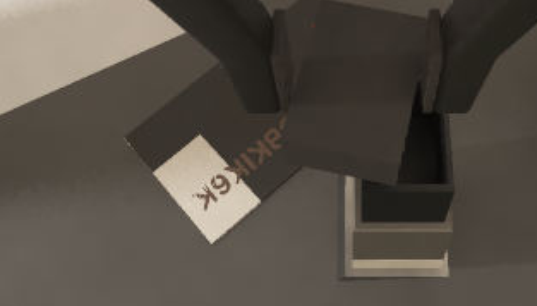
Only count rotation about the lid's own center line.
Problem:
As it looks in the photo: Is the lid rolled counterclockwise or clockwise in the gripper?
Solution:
clockwise
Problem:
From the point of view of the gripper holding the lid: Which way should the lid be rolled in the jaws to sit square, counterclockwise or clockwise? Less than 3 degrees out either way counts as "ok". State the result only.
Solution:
counterclockwise
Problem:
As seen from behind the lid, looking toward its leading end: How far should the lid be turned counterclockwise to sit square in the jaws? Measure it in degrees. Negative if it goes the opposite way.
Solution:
13
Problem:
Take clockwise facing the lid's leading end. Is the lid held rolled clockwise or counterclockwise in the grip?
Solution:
counterclockwise
